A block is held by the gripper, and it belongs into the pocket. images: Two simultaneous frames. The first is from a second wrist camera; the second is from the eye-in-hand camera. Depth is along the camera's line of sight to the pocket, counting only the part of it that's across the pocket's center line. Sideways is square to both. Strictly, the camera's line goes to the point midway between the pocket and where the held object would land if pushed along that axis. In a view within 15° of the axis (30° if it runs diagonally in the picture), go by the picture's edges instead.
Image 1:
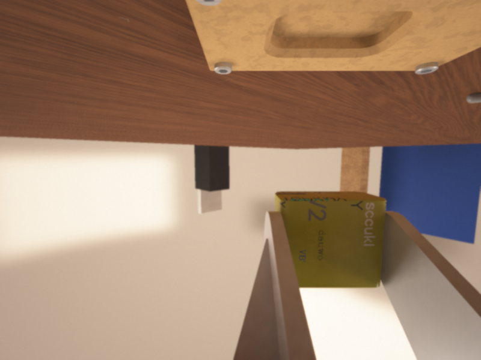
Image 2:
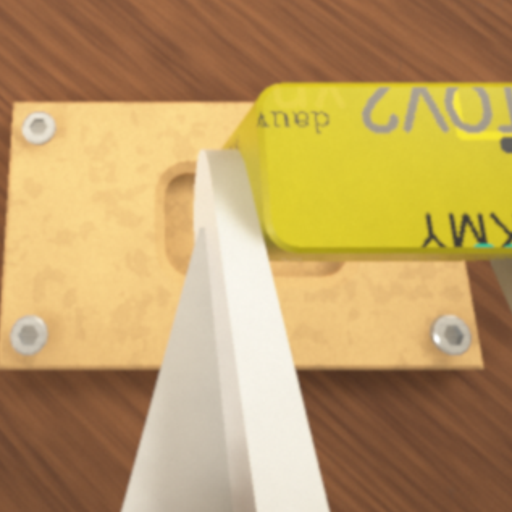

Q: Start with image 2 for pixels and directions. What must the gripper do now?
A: It's lined up and straight, so guide it straight in.

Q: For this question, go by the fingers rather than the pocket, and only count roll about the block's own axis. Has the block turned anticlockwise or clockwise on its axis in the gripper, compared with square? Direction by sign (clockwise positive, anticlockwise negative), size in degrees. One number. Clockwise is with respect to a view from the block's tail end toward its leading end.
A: 0.0

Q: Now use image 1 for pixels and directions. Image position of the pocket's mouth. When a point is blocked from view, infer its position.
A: (333,38)

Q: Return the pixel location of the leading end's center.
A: (326,194)

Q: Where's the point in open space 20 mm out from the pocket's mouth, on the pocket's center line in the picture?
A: (330,112)

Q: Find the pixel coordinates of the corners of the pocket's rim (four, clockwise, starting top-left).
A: (278,16), (423,16), (373,55), (268,55)

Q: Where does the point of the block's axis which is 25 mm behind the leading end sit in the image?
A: (322,275)

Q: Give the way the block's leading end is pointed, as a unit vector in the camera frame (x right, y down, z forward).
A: [0.00, -0.99, -0.10]

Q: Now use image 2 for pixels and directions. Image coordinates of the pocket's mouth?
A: (256,222)

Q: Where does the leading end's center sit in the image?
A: (338,200)

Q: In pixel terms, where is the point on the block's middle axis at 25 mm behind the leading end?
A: (439,163)

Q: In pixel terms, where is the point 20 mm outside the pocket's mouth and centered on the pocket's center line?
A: (282,210)

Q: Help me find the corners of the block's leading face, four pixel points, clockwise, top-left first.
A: (218,147), (445,147), (465,257), (224,257)

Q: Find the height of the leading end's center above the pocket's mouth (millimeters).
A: 43.8 mm

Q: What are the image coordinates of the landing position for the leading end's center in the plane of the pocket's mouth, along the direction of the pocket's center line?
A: (261,229)

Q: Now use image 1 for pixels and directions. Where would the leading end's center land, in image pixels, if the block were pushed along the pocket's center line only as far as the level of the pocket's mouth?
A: (332,36)
